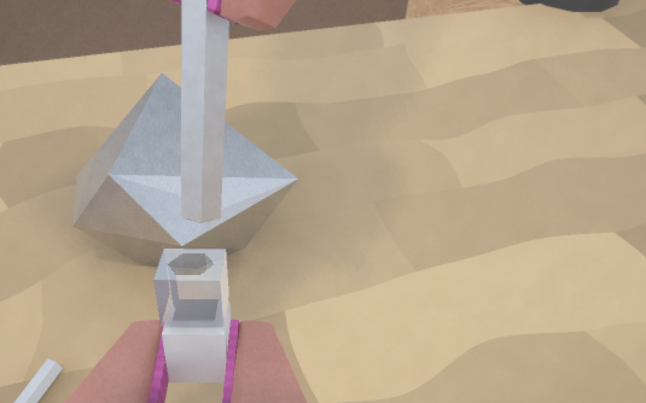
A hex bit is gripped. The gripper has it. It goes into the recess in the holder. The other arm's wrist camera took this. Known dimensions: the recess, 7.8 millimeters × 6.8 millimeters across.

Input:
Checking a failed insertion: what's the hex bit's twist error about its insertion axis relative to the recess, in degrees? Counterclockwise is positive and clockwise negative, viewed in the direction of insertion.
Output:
-22°
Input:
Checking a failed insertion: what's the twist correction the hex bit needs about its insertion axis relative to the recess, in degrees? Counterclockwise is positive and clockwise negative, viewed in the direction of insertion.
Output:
22°
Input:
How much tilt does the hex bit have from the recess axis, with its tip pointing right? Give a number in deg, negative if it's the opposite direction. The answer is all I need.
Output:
-6
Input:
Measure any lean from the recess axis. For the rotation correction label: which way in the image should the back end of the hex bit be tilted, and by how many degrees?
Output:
Left, 6°
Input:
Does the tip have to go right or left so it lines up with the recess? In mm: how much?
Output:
left, 2.4 mm
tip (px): [200, 214]
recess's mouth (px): [190, 264]
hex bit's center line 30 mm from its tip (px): [205, 9]
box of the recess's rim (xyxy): [168, 253, 213, 275]
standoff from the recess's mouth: 9.1 mm
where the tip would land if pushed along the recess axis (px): [205, 262]
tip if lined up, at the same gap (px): [185, 215]
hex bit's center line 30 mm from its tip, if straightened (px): [181, 8]
